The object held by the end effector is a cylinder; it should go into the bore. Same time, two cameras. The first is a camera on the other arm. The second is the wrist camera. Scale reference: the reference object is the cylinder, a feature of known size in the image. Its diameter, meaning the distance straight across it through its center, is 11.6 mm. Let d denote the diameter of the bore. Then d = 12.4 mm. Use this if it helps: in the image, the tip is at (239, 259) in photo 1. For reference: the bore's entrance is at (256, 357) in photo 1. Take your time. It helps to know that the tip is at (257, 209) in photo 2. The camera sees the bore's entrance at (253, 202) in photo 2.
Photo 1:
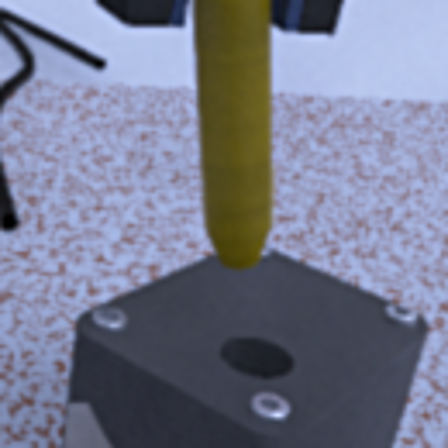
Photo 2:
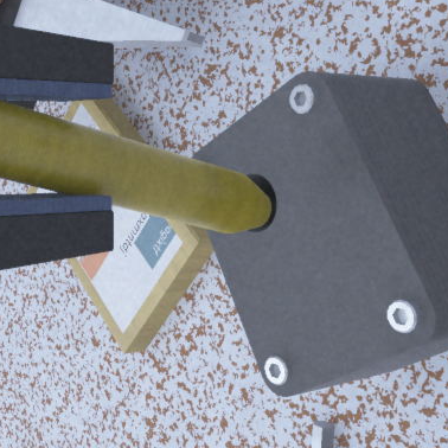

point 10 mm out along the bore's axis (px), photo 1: (268, 304)
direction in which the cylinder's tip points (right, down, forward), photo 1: [0.08, 0.87, 0.49]
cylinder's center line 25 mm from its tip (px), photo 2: (161, 183)
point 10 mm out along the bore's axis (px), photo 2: (219, 204)
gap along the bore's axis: 12.0 mm
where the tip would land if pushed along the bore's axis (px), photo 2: (298, 207)
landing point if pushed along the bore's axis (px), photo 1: (227, 320)

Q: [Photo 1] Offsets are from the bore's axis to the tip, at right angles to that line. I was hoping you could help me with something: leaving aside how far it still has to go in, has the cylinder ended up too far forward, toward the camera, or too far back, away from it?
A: back

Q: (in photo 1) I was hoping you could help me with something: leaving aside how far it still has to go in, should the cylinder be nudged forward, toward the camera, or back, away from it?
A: forward

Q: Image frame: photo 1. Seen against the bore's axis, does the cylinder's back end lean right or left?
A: left

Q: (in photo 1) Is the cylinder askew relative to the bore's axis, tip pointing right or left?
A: right

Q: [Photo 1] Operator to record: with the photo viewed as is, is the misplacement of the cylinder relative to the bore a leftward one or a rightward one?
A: Leftward

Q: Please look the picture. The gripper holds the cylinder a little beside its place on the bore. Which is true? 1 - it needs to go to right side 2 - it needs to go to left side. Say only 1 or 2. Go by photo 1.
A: 1

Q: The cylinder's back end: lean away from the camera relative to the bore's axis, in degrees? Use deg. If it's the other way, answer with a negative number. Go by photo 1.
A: -7

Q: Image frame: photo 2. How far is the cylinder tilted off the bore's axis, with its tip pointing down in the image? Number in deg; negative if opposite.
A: 13

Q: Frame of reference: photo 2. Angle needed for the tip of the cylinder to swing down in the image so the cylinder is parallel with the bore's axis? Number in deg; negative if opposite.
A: -13
